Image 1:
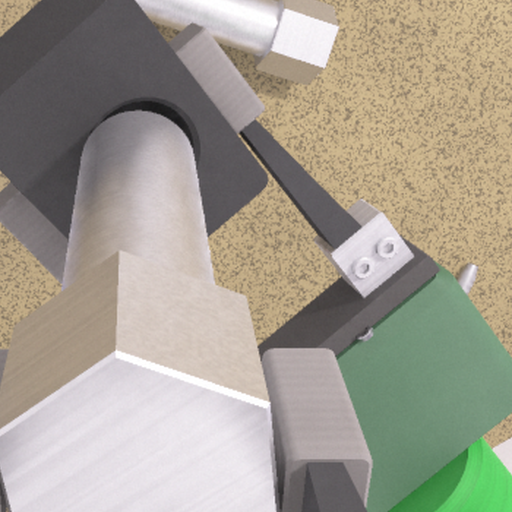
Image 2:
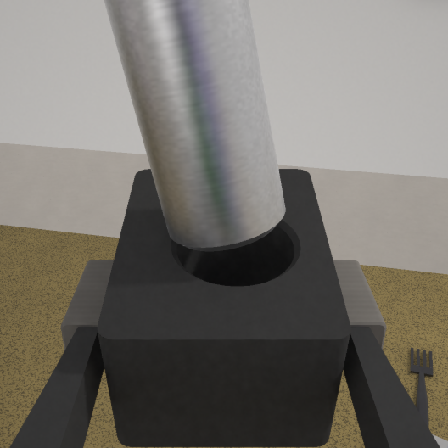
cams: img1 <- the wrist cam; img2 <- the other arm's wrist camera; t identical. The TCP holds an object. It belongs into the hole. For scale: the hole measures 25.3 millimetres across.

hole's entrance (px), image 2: x=235, y=243
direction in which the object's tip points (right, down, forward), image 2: [0.21, 0.89, 0.41]
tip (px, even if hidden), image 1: x=137, y=163
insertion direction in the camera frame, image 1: [-0.30, -0.47, 0.83]
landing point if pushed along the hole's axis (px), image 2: x=228, y=239
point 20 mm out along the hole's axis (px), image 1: x=169, y=190
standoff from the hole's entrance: 3.3 mm
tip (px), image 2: x=228, y=227
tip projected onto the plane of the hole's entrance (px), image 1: x=133, y=158
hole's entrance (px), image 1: x=142, y=157
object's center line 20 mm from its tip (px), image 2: x=208, y=137
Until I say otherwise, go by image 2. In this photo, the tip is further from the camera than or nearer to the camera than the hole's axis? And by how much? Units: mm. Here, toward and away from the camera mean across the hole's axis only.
further, 1.2 mm
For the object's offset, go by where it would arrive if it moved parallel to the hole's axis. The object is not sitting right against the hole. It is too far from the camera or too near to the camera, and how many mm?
Too far from the camera, by 1.2 mm.
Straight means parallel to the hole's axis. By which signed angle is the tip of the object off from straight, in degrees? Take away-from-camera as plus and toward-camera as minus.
-11°
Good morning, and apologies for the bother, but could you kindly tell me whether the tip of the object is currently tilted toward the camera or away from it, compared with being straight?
Toward
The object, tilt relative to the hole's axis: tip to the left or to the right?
right
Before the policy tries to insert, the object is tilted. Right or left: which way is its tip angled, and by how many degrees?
Right, 12 degrees
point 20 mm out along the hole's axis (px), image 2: x=237, y=160
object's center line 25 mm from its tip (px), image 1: x=138, y=206
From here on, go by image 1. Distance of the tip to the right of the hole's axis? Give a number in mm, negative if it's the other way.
-2.0
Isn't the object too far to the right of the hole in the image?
No
